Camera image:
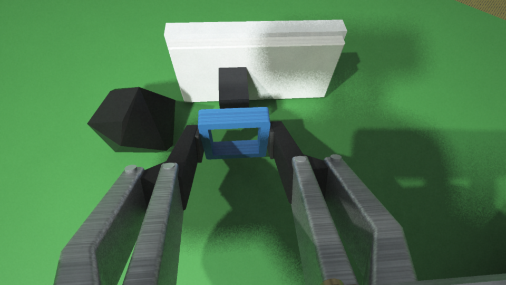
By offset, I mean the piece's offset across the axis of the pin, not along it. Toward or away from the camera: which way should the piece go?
Away from the camera
